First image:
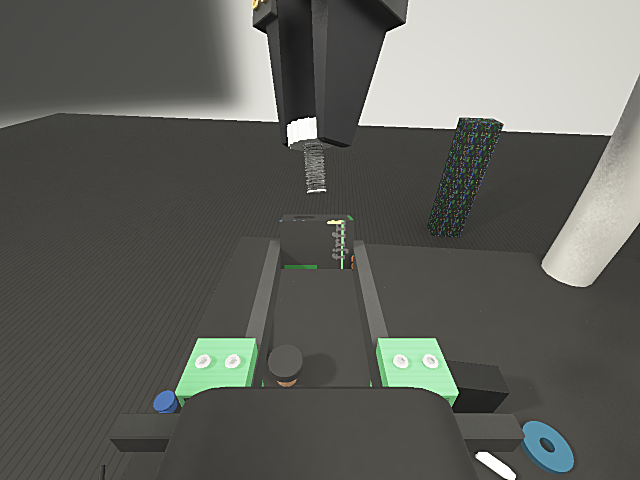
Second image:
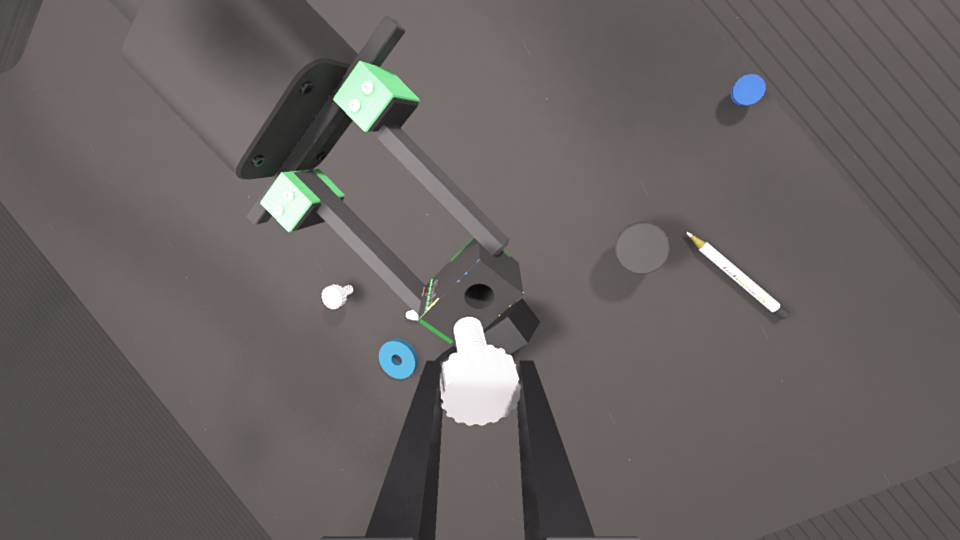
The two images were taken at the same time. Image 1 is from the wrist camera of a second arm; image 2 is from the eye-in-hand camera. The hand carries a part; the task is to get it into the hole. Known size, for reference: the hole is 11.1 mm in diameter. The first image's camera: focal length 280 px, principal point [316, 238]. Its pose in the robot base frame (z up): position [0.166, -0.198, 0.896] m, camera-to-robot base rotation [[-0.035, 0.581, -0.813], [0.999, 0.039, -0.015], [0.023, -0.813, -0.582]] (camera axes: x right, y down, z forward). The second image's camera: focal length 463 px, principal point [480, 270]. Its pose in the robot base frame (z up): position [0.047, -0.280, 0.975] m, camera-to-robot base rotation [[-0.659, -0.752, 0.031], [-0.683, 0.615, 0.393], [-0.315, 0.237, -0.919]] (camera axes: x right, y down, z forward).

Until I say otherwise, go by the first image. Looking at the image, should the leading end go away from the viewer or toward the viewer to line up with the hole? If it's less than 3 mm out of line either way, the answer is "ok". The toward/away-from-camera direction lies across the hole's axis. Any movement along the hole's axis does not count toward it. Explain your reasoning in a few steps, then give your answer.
The first image: leading end at [316, 192], hole at [304, 217]
The second image: leading end at [468, 328], hole at [479, 296]
Let g be the gap along the axis, d the offset away from the first image's camera, and s the offset to the right in the first image
s ≈ 6.3 mm
In the first image it looks 12.4 mm out along the axis: 0.99 g + 0.13 d = 12.4
In the second image it looks -3.9 mm across the axis (right is positive): 0.76 d - 0.65 s = -3.9
Solving: g = 12.5 mm, d = 0.3 mm
Answer: ok

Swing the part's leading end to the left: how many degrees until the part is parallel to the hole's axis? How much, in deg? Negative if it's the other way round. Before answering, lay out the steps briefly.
Leading end at [316, 192]
30 mm back along its center line: [311, 130]
If it were straight, that would be at [316, 128]
The difference has a component of 4.9 px to the left
At about 2.07 px/mm, that's 4.9 / 2.07 = 2.4 mm
Its back end leans asin(2.4 / 30) = 5° that way, so its leading end points to the right
Answer: 5

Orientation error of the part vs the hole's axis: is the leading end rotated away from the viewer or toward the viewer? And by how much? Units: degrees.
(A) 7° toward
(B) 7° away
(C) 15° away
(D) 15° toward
A
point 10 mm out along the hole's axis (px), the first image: [304, 197]
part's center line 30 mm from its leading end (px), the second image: [481, 391]
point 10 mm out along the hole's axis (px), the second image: [479, 312]
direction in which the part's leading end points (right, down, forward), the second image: [-0.15, -0.51, 0.85]
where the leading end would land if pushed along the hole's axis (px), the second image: [468, 307]
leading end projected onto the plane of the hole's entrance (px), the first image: [316, 217]

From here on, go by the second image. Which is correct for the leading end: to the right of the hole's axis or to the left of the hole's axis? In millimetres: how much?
left, 3.8 mm

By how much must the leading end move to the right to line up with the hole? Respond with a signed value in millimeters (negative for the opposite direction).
3.8
